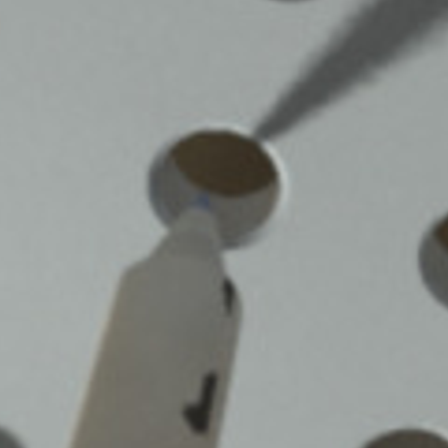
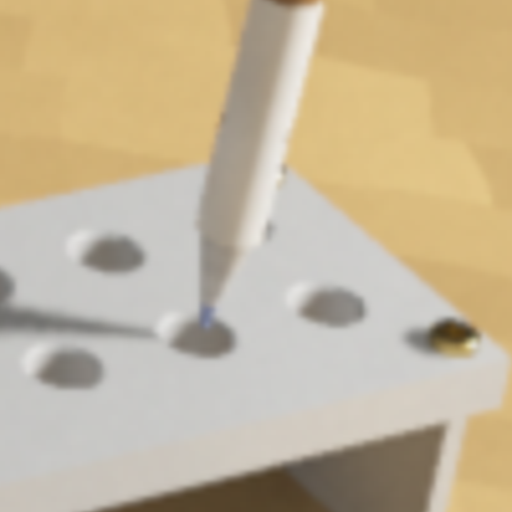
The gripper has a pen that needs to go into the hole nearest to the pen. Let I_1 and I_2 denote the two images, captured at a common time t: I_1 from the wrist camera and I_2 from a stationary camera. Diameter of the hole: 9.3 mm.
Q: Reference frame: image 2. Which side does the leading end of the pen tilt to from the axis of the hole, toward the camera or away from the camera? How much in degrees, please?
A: toward, 3°
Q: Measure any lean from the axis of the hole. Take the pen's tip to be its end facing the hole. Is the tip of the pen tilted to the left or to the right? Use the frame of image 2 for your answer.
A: The tip is tilted to the left.
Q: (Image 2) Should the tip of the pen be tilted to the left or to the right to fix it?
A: The tip should be tilted to the right.
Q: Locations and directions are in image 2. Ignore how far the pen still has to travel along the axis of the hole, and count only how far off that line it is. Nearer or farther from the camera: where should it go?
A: farther
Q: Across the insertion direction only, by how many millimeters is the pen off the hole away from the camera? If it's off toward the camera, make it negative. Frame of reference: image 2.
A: -0.6 mm
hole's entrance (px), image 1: (218,188)
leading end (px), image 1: (203,198)
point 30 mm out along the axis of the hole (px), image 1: (161,409)
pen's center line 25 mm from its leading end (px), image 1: (153,405)
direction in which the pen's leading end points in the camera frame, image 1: [0.01, -0.47, 0.88]
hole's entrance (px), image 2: (197,335)
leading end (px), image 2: (204,325)
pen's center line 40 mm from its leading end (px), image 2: (272,56)
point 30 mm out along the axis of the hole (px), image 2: (236,139)
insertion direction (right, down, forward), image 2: [-0.10, 0.88, 0.47]
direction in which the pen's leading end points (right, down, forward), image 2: [-0.16, 0.89, 0.42]
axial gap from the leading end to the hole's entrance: 2.1 mm
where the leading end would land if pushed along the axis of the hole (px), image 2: (201,338)
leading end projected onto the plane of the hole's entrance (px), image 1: (207,185)
